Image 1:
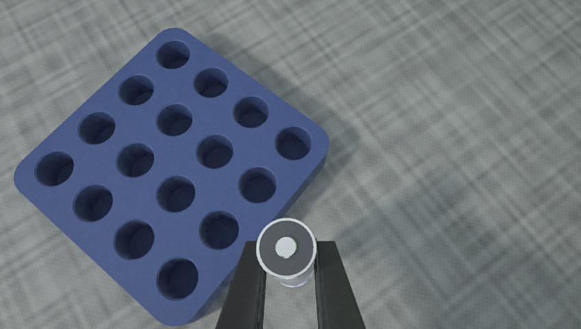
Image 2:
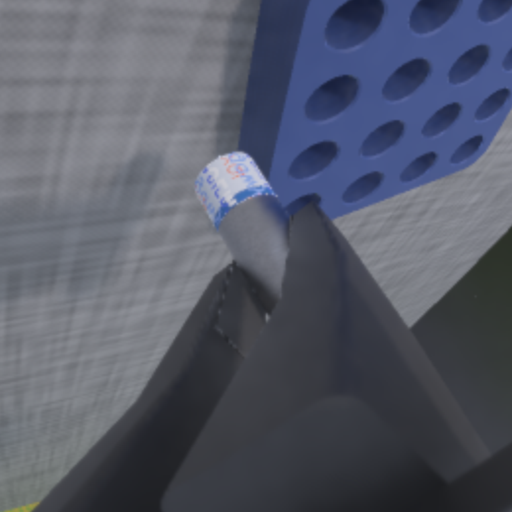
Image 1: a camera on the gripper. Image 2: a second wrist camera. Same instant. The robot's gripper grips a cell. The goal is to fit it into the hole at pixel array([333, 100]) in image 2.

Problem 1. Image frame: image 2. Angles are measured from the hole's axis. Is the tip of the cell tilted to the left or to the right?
The tip is tilted to the left.
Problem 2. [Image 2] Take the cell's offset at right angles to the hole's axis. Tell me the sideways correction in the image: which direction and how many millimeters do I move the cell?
Right, 38.6 mm
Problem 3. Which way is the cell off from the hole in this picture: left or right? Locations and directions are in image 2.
left
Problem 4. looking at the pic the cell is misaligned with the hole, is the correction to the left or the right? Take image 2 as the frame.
to the right
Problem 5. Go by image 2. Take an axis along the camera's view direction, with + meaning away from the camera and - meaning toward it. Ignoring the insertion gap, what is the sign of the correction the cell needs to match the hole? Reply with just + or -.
+
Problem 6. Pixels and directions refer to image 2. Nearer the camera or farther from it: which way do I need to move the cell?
Farther from it.
